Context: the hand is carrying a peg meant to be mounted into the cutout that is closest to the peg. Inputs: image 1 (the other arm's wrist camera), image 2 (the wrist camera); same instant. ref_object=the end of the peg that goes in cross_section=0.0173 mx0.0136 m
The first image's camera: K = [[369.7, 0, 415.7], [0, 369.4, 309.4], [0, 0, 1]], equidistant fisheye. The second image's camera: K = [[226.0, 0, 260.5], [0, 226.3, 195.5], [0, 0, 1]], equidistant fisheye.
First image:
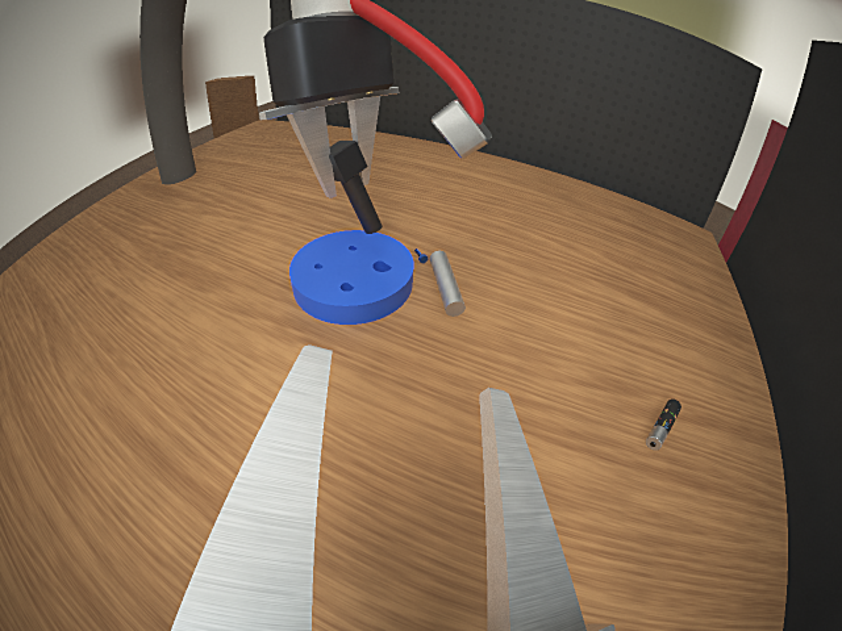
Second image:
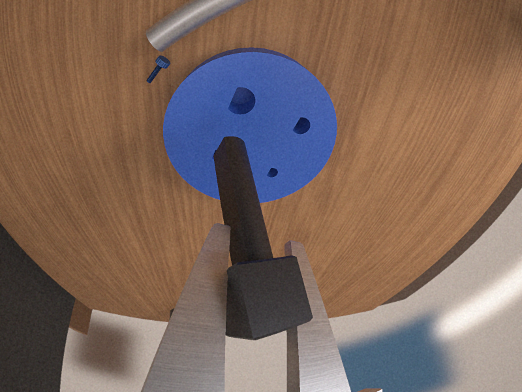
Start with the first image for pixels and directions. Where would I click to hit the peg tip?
[373, 228]

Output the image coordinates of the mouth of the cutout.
[382, 266]

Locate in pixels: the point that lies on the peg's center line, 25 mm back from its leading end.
[363, 205]

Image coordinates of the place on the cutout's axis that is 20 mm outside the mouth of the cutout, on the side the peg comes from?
[382, 248]

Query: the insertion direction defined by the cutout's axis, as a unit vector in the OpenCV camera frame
[-0.06, 0.72, 0.69]

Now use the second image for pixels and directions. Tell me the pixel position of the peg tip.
[227, 148]

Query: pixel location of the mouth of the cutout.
[240, 101]

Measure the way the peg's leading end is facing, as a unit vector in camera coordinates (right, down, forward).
[-0.22, -0.88, 0.43]

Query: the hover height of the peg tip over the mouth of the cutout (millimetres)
34.9

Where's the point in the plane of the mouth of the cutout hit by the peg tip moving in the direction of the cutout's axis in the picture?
[230, 118]

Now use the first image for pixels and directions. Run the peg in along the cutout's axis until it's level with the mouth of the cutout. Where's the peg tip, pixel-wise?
[374, 259]

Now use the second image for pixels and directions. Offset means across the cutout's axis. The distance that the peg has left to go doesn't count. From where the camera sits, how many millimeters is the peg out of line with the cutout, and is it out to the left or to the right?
5.7 mm, to the left

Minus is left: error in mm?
-5.7 mm

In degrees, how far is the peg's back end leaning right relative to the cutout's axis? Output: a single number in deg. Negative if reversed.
10

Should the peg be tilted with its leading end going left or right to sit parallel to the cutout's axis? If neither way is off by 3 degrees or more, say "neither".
right

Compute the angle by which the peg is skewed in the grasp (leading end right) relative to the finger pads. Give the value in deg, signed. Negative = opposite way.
-16

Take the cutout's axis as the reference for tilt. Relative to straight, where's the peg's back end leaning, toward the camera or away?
It's leaning away from the camera.

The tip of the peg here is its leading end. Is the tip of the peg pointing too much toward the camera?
Yes

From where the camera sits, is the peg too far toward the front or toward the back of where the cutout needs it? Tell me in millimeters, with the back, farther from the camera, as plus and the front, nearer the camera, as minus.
+11.4 mm

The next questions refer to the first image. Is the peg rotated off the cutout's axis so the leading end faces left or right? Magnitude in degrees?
21 degrees right

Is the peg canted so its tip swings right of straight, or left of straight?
Right

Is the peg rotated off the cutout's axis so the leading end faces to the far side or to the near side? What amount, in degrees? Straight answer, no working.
1 degree to the far side
